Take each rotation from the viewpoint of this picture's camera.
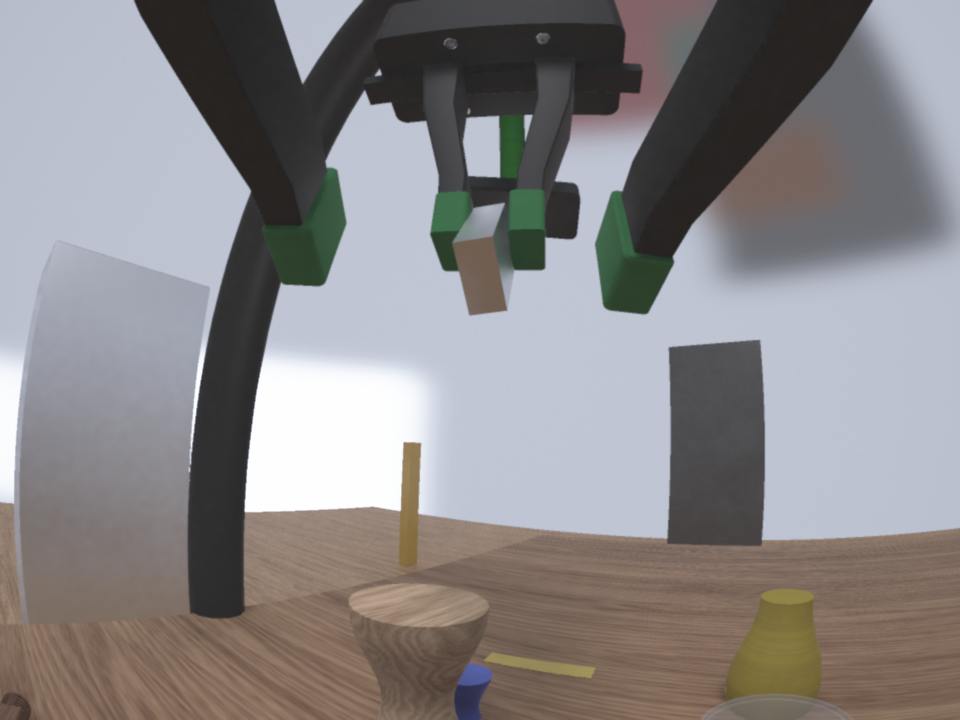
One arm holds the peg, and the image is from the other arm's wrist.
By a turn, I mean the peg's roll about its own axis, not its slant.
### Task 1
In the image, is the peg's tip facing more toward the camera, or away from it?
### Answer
Toward
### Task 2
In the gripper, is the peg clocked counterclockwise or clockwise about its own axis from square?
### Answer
Counterclockwise
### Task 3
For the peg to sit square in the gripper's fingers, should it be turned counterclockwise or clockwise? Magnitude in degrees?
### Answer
8 degrees clockwise
